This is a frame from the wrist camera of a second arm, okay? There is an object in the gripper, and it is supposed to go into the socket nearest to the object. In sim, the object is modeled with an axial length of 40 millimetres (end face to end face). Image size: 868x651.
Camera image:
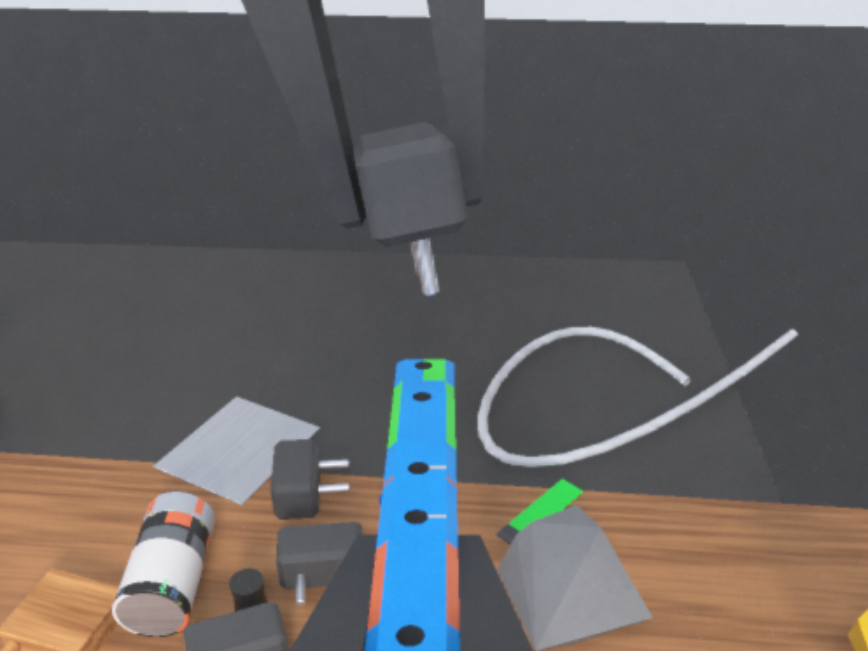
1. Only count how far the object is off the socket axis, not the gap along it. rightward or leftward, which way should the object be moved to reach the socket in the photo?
leftward
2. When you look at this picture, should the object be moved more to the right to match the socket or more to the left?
left
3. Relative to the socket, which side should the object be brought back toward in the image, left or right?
Left
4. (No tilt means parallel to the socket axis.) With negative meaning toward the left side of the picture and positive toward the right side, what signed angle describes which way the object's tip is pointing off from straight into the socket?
+10°
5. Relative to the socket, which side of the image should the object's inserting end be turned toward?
Left
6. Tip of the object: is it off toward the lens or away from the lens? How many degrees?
Toward the lens, 5°
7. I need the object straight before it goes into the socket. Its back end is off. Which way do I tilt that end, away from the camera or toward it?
Toward the camera.
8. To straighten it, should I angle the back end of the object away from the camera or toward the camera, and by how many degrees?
Toward the camera, 5 degrees
